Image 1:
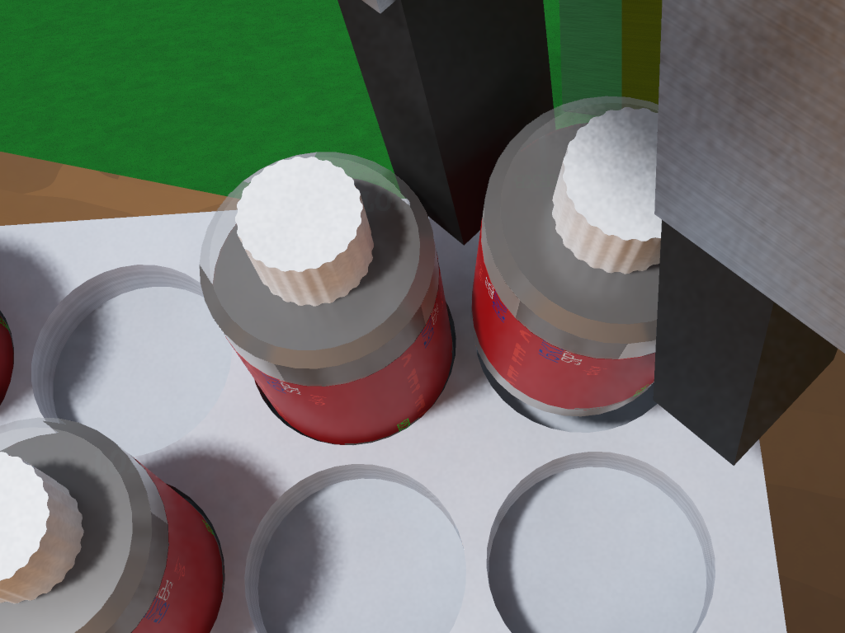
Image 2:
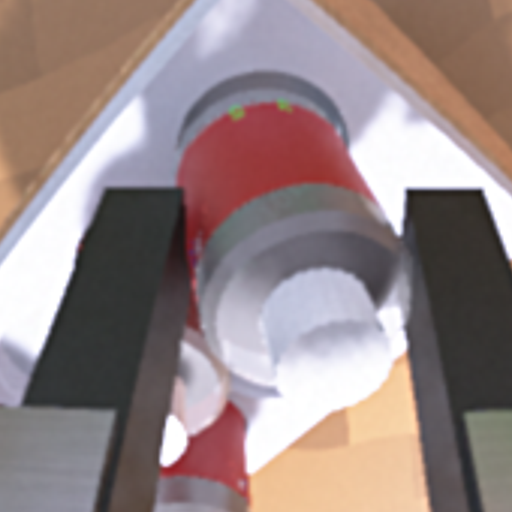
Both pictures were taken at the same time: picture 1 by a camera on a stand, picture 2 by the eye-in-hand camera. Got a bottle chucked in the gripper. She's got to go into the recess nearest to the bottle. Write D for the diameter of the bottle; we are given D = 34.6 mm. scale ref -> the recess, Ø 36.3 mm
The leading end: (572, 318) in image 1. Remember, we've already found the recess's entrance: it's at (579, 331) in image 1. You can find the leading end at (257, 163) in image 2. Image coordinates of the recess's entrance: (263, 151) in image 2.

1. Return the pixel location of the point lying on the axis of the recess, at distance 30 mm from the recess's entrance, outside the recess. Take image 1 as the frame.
(587, 259)
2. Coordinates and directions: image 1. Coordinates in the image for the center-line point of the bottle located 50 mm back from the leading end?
(619, 208)
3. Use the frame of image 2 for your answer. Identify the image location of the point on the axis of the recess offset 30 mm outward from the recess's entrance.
(273, 229)
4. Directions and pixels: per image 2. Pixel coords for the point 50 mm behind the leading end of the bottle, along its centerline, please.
(315, 316)
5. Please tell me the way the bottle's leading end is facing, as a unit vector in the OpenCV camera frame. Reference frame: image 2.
[-0.23, -0.56, 0.79]
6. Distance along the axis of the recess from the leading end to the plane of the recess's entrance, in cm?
0.43 cm
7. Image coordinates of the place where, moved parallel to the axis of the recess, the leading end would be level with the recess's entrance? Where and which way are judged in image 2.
(256, 153)
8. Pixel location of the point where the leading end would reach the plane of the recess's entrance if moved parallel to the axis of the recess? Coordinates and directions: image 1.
(571, 327)
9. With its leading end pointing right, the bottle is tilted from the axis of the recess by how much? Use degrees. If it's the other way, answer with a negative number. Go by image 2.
-7
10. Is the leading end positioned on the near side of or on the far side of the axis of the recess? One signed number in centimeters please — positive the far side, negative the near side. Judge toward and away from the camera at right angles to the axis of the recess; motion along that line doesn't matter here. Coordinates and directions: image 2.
0.04
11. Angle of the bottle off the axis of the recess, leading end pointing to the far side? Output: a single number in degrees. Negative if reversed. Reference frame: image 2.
-1
